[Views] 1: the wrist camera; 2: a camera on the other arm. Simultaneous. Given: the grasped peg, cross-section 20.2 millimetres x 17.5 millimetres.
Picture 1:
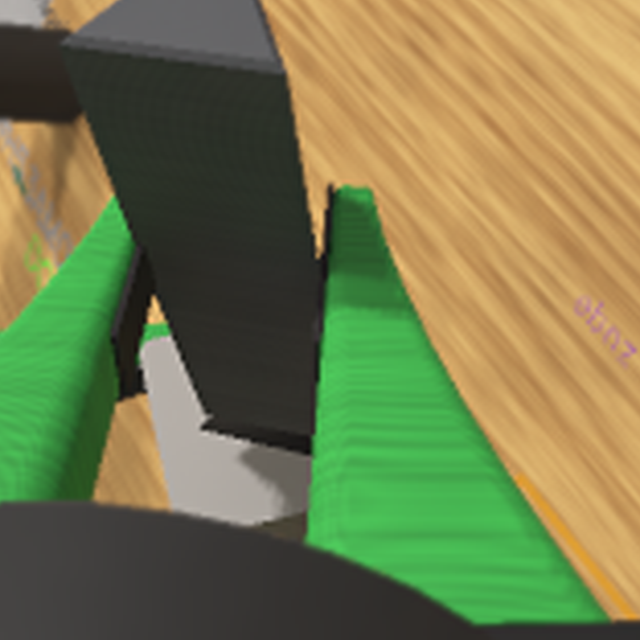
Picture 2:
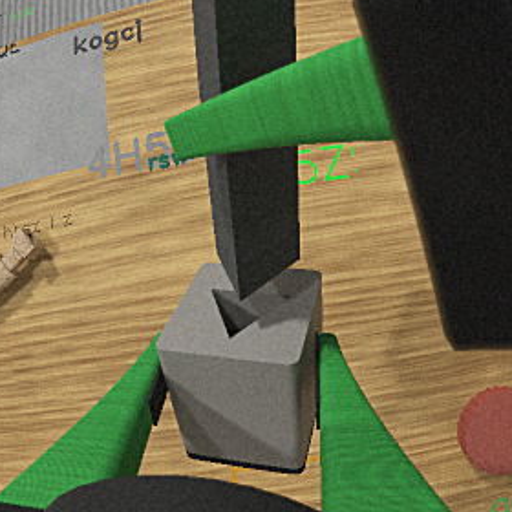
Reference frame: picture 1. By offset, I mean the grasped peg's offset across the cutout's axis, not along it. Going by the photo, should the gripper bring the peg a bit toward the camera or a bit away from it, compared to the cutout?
A bit away from the camera, 2 mm.
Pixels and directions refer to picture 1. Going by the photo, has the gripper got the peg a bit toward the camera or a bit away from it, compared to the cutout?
A bit toward the camera, 2 mm.
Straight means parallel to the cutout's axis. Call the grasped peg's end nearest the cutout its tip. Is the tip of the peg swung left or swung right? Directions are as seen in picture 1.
It's swung right.
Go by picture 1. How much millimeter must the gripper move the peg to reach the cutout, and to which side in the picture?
2 mm to the left
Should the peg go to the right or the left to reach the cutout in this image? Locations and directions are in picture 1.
The left
